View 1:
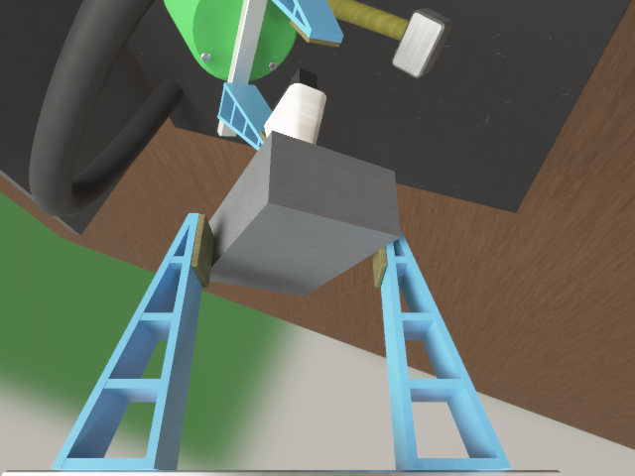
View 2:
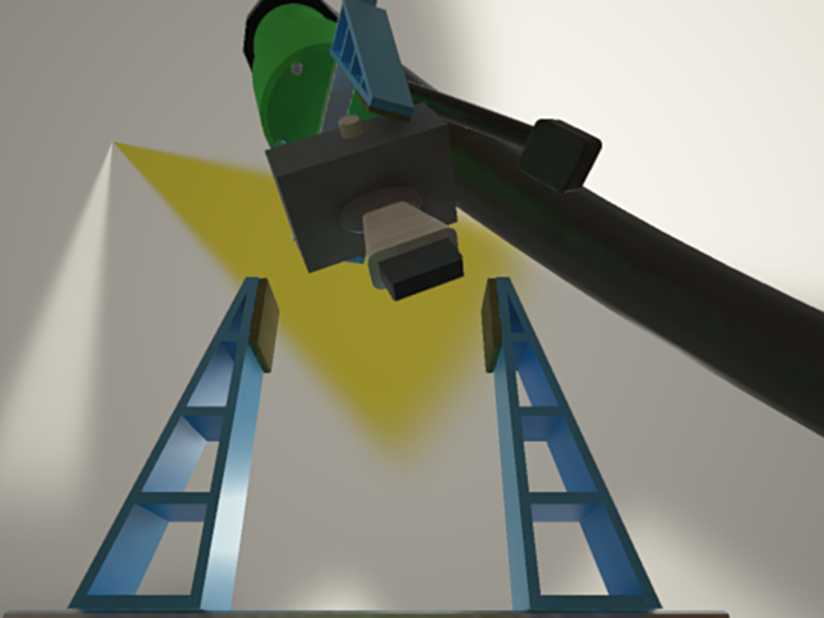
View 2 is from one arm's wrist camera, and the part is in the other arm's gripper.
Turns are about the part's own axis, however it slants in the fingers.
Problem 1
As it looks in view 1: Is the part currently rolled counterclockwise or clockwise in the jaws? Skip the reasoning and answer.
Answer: Clockwise

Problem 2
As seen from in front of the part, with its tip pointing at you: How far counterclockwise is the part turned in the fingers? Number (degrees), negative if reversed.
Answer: 28
